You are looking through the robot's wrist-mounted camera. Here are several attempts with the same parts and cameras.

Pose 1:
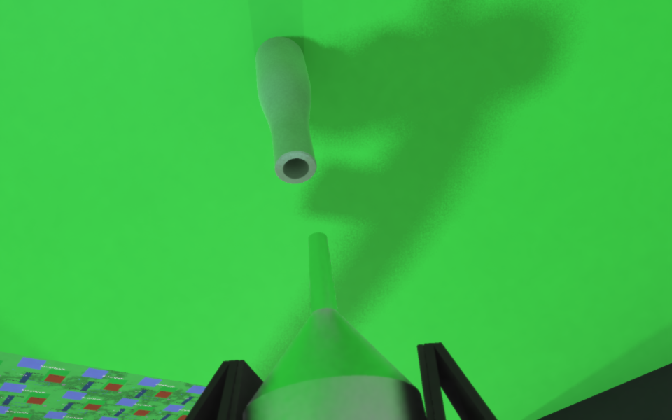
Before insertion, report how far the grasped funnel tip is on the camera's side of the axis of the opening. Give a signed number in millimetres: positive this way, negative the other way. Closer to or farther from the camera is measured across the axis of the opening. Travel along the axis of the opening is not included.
-2.1
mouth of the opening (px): [296, 168]
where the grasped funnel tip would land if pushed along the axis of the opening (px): [306, 172]

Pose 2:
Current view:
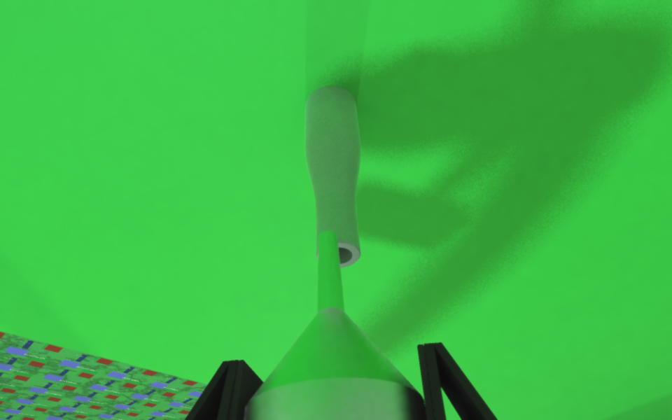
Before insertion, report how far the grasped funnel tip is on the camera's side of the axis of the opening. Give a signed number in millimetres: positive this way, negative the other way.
11.7
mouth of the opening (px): [338, 256]
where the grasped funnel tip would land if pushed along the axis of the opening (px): [327, 231]

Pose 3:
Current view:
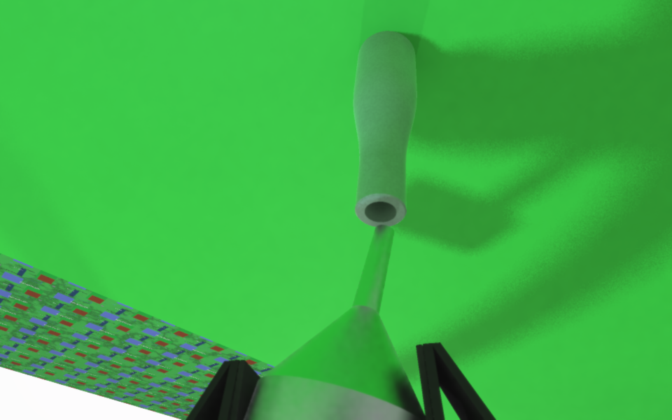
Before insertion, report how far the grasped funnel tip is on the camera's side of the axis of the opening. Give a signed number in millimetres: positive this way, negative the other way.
-4.4
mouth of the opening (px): [380, 212]
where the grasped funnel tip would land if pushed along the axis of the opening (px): [384, 223]

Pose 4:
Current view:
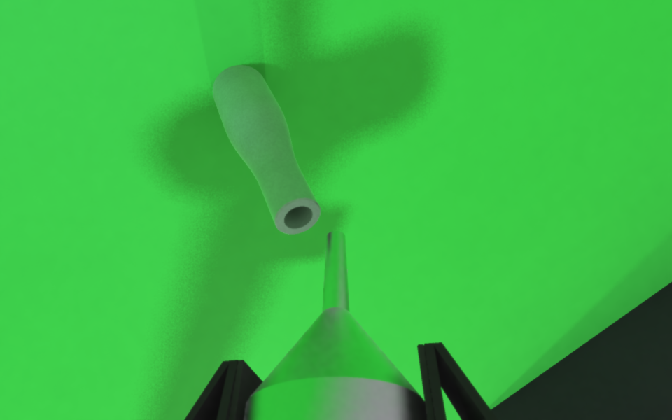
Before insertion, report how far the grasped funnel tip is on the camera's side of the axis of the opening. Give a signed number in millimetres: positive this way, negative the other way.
-4.8
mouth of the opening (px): [298, 217]
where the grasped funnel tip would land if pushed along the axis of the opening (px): [325, 217]

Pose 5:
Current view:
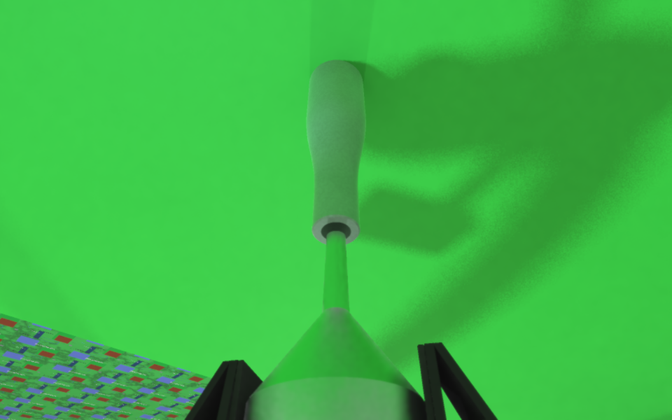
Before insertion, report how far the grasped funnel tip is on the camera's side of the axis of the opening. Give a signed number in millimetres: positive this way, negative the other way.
0.0
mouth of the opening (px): [336, 231]
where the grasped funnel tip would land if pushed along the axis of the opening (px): [336, 231]

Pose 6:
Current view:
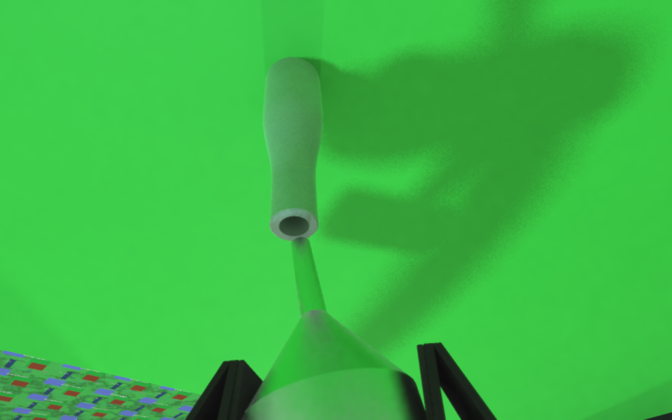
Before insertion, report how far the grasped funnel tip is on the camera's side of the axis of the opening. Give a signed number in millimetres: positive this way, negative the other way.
-3.9
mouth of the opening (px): [294, 226]
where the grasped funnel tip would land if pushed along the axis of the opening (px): [300, 235]

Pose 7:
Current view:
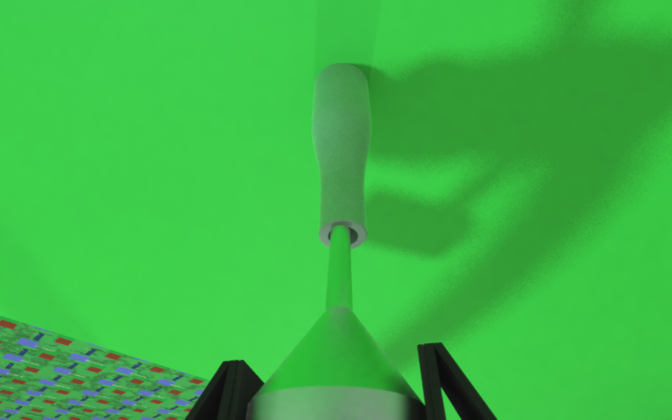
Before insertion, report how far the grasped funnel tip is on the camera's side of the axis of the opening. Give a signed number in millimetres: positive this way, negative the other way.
2.7
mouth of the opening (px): [343, 236]
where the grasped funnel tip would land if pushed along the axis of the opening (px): [340, 230]

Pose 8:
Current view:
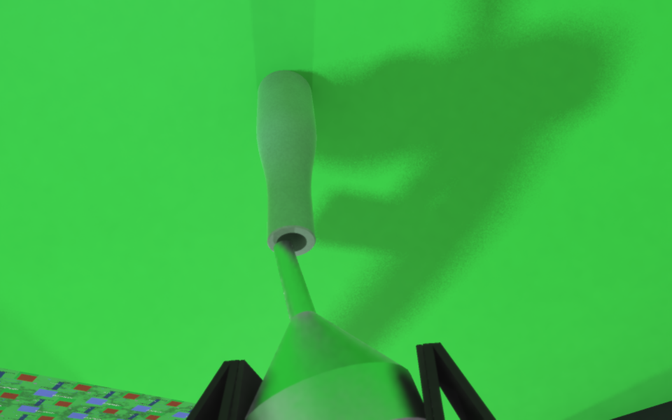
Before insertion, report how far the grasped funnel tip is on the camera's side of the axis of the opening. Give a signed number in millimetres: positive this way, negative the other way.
-0.9
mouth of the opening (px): [291, 242]
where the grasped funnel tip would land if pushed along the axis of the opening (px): [282, 245]
